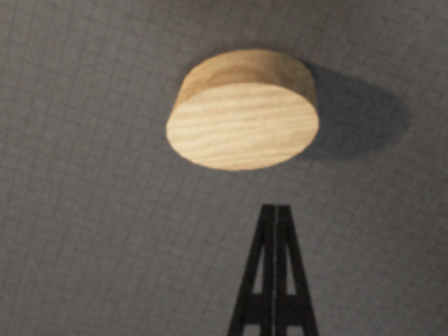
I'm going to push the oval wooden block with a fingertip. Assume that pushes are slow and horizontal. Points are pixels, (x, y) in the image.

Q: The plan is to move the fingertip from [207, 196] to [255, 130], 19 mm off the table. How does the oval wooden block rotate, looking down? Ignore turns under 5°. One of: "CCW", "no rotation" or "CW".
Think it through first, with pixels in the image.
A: In the image, it goes mostly up.
The center of mass is at [244, 108].
The push's line passes right of the center of mass.
Pushing up, right of the center of mass, turns it counterclockwise.
Answer: CCW
